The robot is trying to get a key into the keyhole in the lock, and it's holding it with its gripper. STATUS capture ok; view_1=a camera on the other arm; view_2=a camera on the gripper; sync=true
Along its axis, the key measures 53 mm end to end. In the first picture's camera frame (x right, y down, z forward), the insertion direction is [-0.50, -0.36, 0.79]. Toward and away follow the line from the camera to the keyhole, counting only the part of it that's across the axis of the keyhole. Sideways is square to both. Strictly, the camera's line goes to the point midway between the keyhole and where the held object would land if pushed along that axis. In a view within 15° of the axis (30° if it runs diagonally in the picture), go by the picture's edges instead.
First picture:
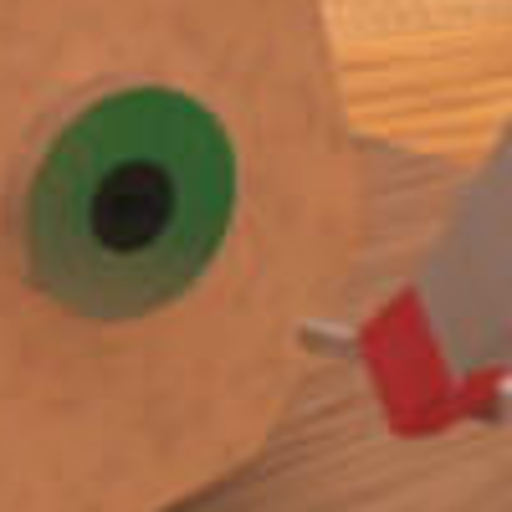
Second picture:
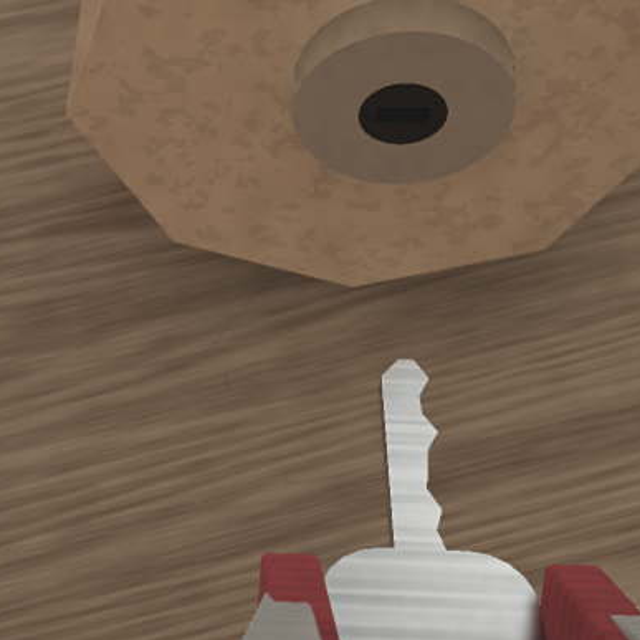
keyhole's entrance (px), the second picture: [402, 114]
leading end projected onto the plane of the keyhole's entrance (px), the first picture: [129, 222]
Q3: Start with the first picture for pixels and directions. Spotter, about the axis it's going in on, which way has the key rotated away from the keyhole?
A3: Clockwise
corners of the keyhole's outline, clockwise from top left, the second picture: [377, 106], [430, 107], [427, 122], [375, 121]
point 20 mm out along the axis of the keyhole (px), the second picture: [405, 231]
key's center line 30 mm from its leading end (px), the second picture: [423, 567]
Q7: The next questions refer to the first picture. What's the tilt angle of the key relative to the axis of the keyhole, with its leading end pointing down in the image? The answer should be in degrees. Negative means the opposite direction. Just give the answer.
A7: 11
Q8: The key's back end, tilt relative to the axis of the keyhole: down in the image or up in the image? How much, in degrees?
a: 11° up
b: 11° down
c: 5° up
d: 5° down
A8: a
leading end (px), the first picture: [303, 331]
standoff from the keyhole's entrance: 39.5 mm
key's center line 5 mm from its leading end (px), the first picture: [330, 337]
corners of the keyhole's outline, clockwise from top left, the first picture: [108, 196], [158, 192], [155, 215], [106, 220]
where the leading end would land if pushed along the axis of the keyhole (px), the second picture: [400, 124]
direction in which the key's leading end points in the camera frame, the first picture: [-0.53, -0.16, 0.83]
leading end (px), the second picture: [404, 365]
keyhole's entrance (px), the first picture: [132, 206]
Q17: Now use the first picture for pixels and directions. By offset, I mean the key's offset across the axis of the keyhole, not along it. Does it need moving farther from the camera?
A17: No.
